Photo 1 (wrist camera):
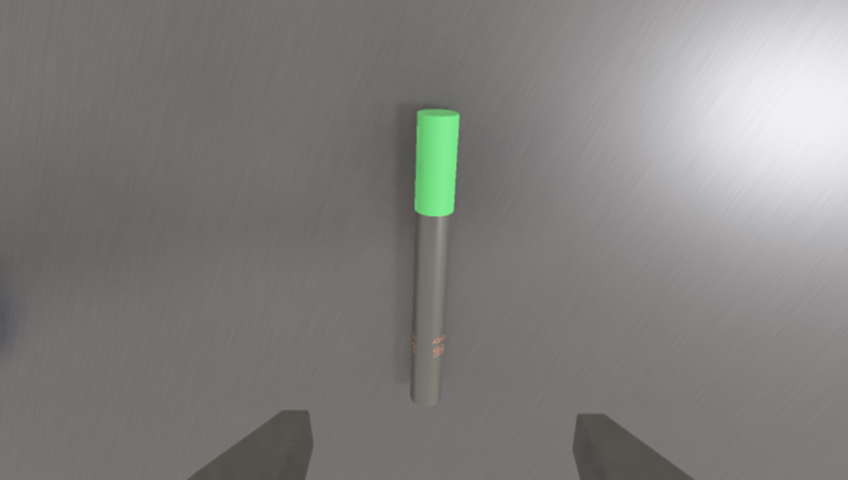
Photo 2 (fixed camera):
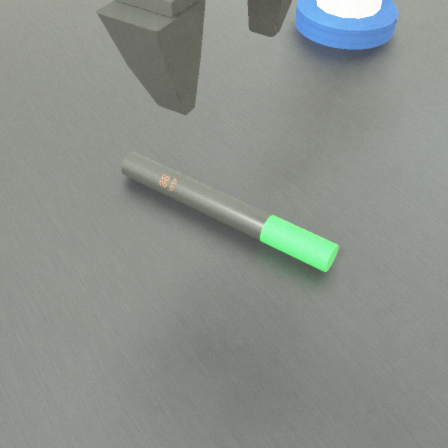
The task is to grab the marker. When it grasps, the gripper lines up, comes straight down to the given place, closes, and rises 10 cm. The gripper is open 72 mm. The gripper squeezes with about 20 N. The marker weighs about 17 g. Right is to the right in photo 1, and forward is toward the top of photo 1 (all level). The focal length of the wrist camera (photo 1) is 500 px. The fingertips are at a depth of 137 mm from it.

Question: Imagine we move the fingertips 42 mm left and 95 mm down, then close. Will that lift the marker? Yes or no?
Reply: No

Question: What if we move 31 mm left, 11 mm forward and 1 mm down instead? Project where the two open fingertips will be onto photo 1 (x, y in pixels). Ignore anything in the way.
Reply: (195, 391) and (460, 394)

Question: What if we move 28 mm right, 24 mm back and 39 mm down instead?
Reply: (419, 398) and (619, 401)
